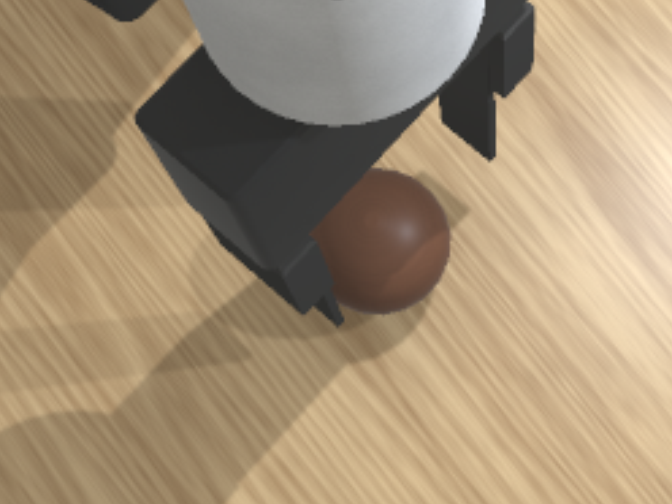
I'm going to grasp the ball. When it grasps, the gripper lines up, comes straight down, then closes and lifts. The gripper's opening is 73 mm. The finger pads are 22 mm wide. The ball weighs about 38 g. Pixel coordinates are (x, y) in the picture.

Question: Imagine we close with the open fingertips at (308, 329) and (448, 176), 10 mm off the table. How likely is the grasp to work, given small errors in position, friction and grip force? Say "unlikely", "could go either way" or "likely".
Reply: likely
